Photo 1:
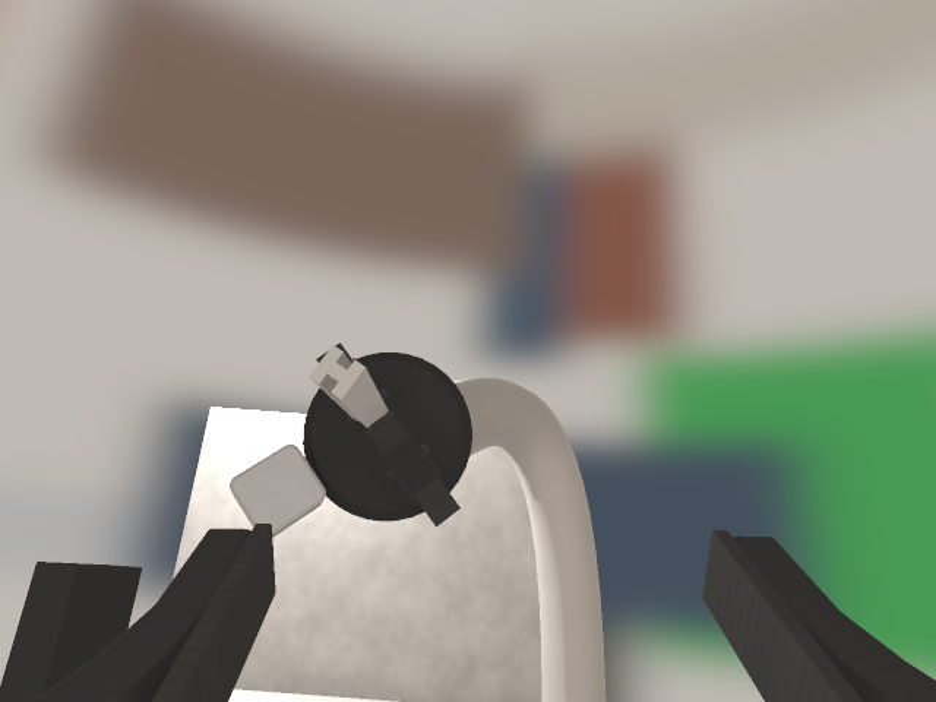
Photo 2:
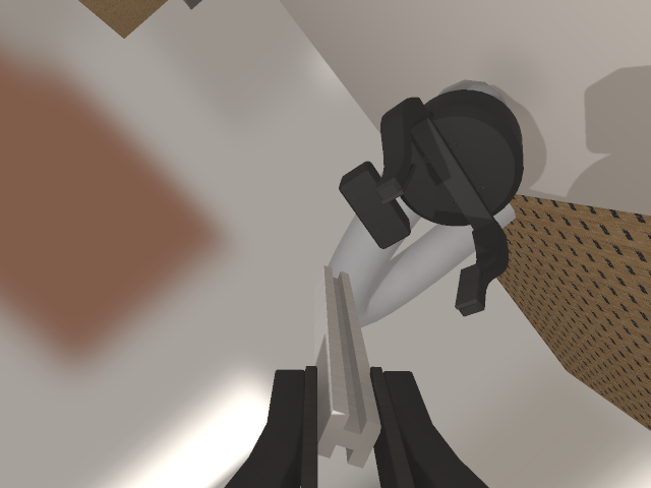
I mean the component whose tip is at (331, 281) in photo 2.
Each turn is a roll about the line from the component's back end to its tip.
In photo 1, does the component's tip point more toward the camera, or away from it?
toward
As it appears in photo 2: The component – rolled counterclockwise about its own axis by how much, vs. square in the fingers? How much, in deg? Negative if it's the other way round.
-19
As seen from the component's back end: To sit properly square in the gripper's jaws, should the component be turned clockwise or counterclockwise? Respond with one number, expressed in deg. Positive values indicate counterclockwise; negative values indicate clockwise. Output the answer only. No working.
+19
